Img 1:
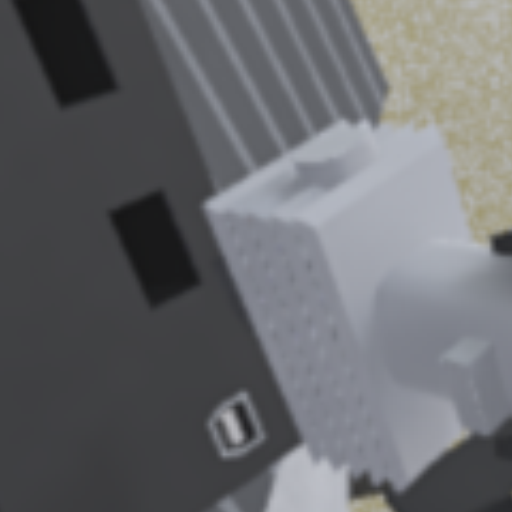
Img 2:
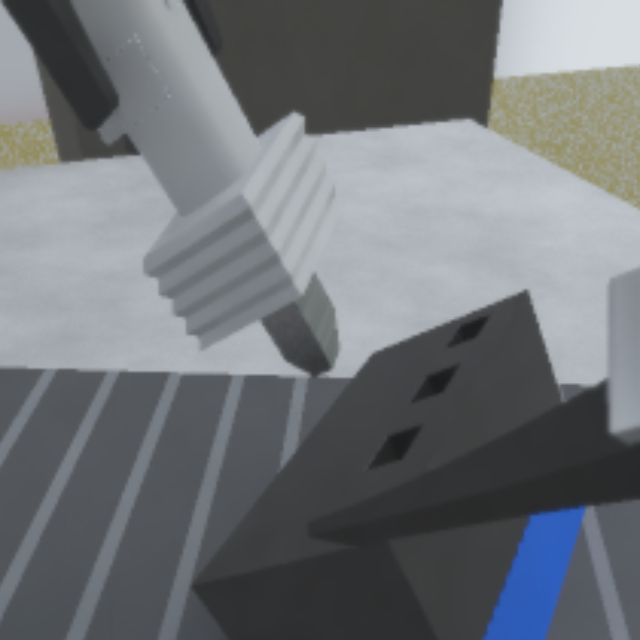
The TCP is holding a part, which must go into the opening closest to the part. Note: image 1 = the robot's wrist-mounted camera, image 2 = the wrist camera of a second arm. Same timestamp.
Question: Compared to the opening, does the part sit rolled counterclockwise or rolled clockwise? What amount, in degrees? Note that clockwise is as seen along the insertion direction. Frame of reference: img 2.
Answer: 6° counterclockwise
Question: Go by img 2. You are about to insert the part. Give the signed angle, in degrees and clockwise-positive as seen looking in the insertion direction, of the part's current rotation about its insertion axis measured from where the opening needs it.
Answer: -6°
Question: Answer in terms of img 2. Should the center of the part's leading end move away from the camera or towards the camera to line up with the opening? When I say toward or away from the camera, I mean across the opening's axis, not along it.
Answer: away
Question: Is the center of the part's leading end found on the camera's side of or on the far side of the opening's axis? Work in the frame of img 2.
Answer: camera's side
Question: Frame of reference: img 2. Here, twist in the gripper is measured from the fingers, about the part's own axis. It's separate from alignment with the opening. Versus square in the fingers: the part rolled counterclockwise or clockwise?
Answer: counterclockwise
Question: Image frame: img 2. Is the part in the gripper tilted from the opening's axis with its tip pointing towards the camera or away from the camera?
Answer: away
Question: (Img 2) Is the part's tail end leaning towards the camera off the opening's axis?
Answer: yes
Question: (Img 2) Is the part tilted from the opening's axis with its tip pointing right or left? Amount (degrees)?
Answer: 4° right
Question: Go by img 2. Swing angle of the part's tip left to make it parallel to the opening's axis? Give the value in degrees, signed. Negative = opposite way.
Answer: 4
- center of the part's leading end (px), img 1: (233, 278)
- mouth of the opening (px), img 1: (157, 249)
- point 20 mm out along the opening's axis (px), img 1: (224, 245)
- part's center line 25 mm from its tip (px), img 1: (343, 299)
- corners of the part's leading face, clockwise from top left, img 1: (210, 262), (234, 246), (254, 293), (231, 309)
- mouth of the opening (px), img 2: (394, 446)
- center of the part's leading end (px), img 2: (327, 363)
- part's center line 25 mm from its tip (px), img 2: (267, 260)
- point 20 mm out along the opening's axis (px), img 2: (359, 372)
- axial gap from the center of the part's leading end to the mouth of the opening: 2.56 cm
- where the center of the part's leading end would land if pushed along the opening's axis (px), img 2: (374, 459)
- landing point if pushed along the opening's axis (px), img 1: (146, 281)
